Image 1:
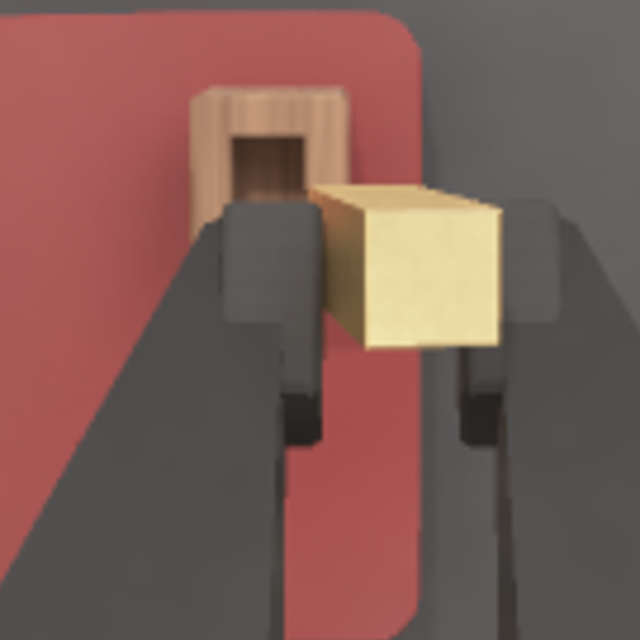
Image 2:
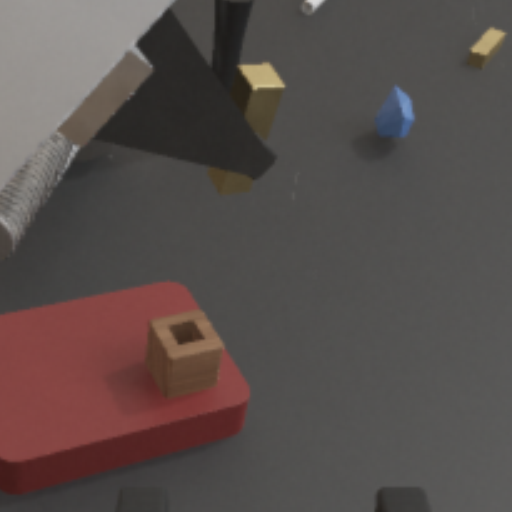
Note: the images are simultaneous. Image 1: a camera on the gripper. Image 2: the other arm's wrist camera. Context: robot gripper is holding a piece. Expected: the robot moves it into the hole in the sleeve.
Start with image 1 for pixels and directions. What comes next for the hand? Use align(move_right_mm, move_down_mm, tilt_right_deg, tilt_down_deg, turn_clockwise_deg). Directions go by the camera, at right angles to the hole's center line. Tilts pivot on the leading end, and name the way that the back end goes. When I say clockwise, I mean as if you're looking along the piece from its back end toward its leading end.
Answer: align(-10.1, 0.5, -8, 3, 0)
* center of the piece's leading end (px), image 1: (360, 238)
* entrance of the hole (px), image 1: (268, 173)
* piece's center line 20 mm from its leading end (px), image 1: (403, 262)
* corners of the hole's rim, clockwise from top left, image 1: (228, 134), (306, 134), (307, 211), (229, 212)
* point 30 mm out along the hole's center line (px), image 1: (248, 204)
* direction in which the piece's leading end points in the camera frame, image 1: [-0.14, -0.14, 0.98]
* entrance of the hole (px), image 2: (186, 332)
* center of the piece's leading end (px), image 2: (228, 183)
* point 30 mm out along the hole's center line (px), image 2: (197, 248)
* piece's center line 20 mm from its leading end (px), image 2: (248, 116)
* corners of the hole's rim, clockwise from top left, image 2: (167, 326), (193, 320), (205, 339), (178, 345)
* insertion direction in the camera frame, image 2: [-0.12, 0.76, 0.64]
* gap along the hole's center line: 57.2 mm
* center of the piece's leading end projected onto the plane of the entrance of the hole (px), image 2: (202, 356)
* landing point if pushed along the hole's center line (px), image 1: (364, 168)
